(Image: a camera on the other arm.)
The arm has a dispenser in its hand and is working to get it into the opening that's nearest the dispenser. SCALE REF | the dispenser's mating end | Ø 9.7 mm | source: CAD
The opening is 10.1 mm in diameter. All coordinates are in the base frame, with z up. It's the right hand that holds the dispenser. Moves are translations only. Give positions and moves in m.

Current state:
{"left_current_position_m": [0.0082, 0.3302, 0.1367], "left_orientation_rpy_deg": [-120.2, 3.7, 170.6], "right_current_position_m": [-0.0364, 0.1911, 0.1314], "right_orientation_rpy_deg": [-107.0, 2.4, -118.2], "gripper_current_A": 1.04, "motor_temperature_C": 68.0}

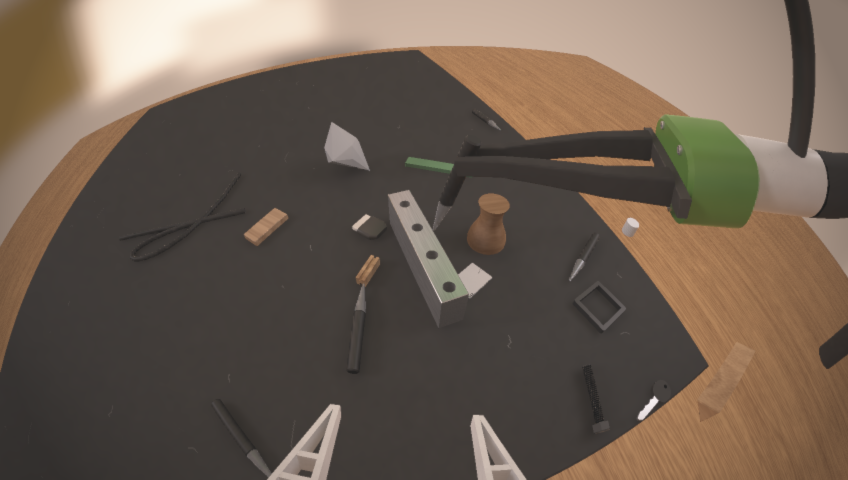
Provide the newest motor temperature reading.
68.0 C

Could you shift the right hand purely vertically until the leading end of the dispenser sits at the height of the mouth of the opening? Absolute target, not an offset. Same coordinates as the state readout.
[-0.0364, 0.1911, 0.1023]
